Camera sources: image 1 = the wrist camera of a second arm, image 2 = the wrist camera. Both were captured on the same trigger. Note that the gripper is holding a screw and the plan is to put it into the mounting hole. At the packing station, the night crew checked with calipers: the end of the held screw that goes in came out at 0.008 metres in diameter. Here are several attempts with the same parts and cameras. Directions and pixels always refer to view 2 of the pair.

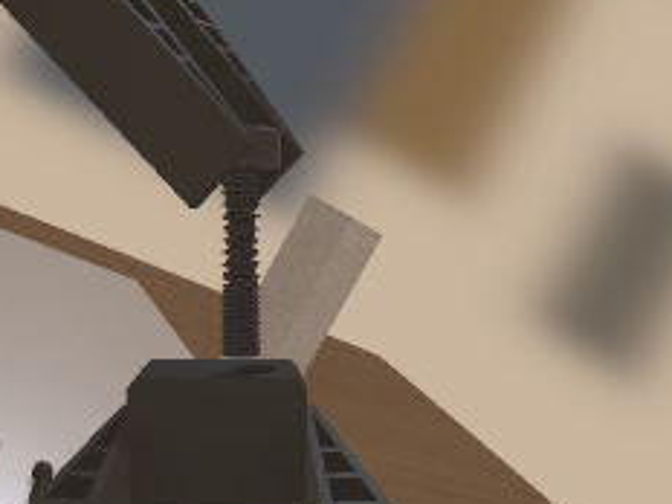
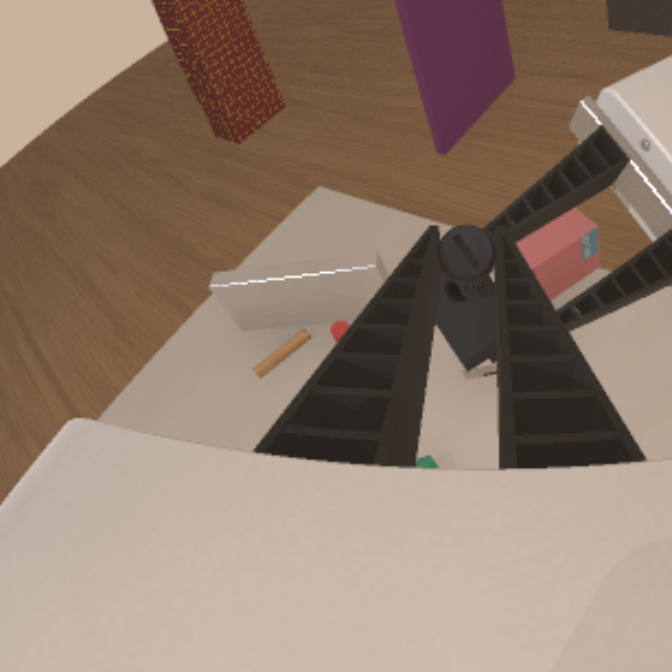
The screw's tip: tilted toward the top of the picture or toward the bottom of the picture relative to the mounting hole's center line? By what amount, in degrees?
0°
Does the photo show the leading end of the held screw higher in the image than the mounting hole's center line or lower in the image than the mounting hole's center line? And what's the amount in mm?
Lower, 0.3 mm
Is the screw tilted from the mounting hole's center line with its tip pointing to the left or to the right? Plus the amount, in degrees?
0°

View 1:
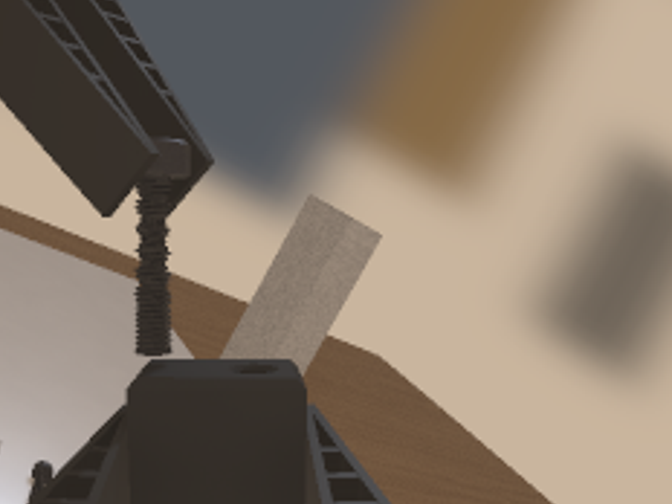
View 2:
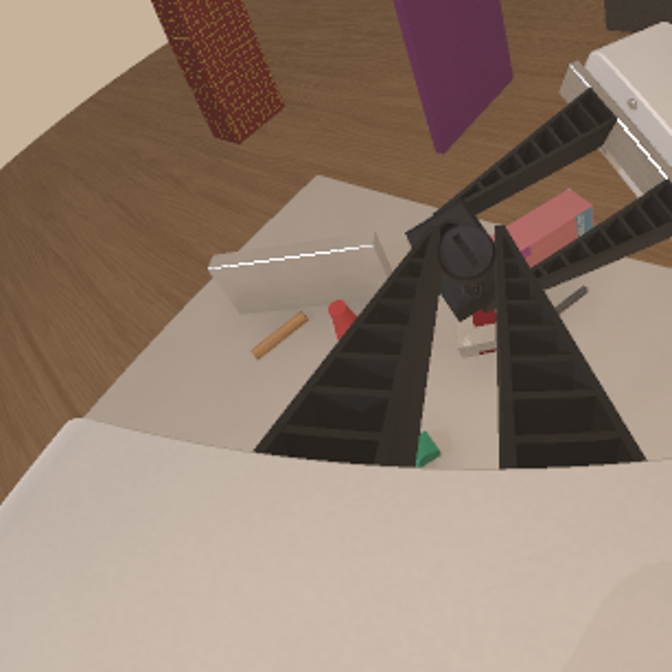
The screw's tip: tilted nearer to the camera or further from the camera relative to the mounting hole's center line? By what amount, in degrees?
0°
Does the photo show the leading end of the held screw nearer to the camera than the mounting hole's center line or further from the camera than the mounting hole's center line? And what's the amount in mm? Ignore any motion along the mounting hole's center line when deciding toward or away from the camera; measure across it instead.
Nearer, 20.8 mm
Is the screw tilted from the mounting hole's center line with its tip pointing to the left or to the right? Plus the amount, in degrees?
0°

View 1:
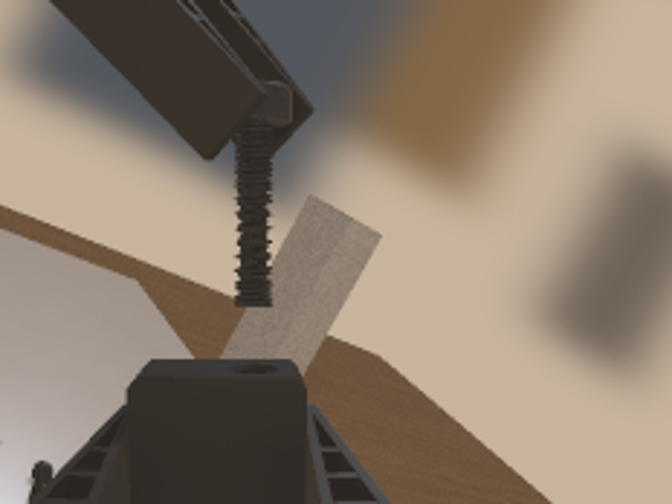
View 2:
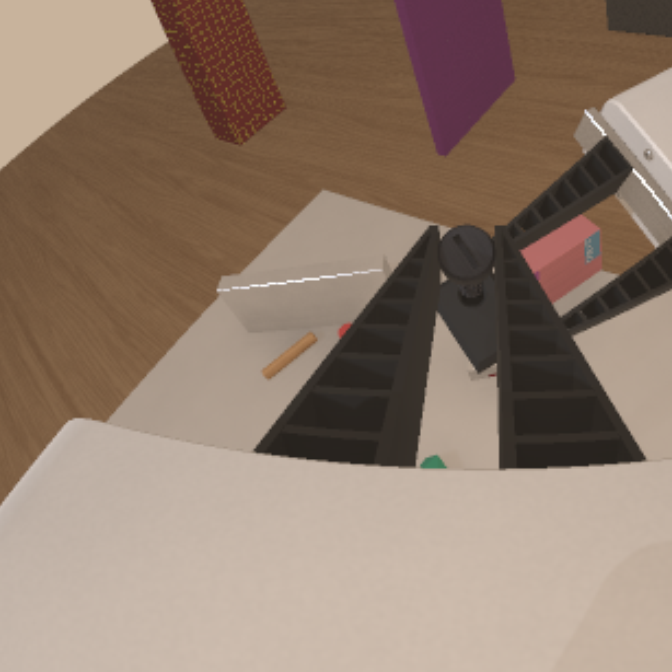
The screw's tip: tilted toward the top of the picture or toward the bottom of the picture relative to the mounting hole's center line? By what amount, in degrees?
0°
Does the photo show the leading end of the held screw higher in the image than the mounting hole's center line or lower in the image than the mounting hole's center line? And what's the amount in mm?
0.0 mm
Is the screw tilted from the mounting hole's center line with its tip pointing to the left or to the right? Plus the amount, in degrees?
0°

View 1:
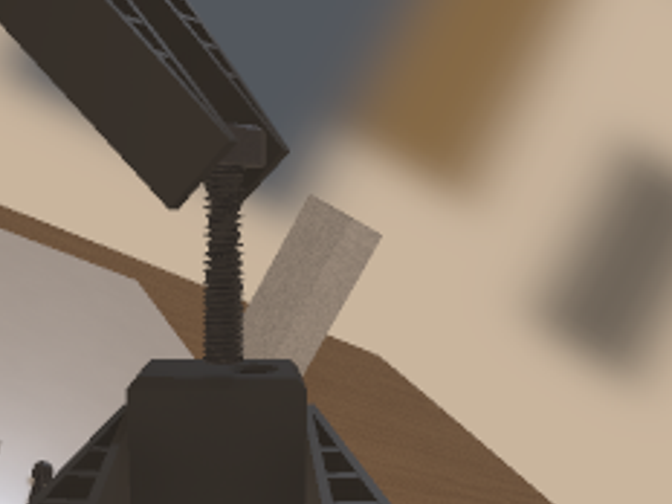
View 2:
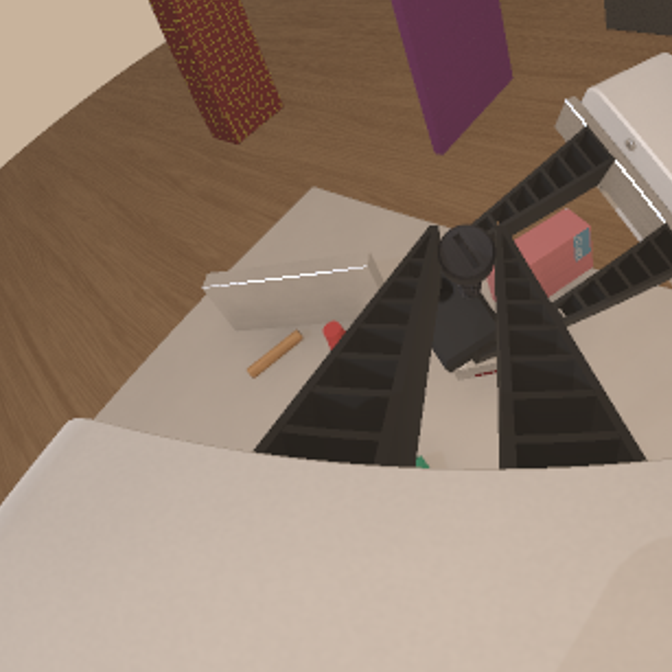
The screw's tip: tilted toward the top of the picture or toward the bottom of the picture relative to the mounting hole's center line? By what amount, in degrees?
Down, 1°
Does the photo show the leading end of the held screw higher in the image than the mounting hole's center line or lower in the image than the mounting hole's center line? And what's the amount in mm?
Lower, 0.3 mm
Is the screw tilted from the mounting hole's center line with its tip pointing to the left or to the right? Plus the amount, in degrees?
Left, 1°
